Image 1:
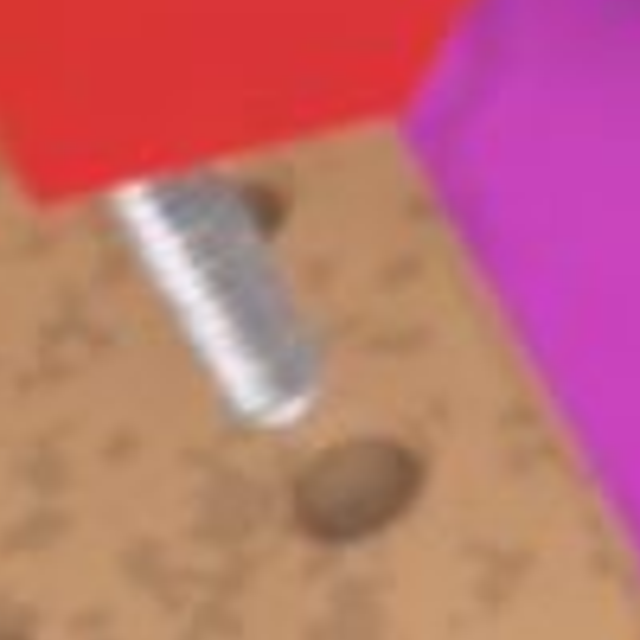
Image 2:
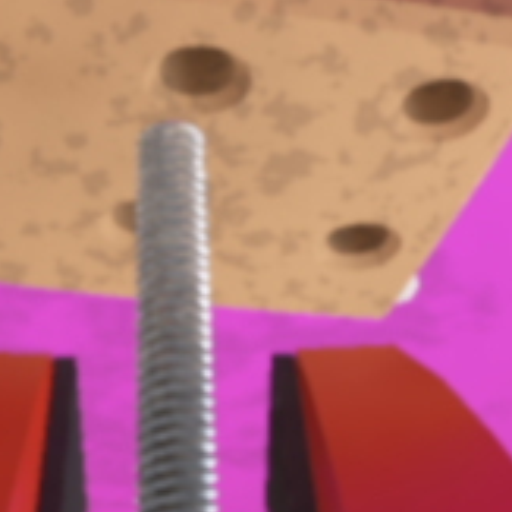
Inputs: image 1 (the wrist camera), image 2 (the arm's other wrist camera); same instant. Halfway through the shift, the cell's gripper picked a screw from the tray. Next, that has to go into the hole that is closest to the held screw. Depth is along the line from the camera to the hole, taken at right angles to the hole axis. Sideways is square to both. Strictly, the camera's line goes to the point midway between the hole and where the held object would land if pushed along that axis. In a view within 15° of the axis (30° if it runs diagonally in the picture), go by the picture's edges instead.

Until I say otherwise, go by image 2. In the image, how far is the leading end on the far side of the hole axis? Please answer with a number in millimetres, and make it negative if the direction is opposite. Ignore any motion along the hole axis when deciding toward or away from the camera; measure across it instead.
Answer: 1
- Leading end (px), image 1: (275, 384)
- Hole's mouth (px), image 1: (345, 472)
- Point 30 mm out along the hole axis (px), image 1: (133, 83)
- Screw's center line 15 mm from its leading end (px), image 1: (169, 195)
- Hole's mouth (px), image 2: (197, 81)
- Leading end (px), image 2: (170, 139)
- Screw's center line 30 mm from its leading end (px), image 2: (175, 460)
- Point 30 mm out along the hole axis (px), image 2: (208, 383)
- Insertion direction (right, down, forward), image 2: [-0.01, -0.70, 0.71]
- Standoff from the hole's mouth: 6 mm
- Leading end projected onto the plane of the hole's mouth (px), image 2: (169, 86)
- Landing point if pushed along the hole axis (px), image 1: (312, 452)

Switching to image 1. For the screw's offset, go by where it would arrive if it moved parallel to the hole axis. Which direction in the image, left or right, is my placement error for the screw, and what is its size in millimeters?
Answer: Left, 1 mm

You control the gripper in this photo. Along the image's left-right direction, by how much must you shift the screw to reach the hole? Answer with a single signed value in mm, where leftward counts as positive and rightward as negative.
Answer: -1 mm
